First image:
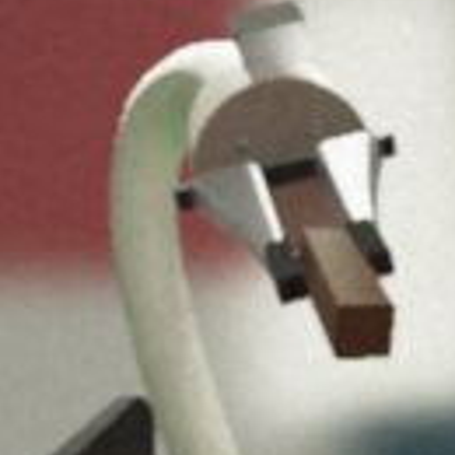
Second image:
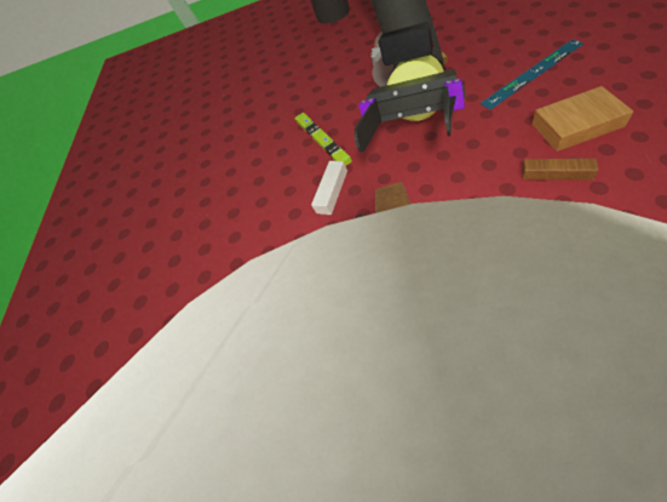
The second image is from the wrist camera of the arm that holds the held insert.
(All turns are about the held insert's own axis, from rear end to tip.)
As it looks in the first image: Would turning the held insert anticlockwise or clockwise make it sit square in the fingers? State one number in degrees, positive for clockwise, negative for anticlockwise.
-17
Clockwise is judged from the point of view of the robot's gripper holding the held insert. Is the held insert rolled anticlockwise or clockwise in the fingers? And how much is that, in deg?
anticlockwise, 17°
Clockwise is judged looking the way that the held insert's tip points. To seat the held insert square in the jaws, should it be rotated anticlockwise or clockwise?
clockwise
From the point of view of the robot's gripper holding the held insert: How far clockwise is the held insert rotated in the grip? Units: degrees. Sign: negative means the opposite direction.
-17
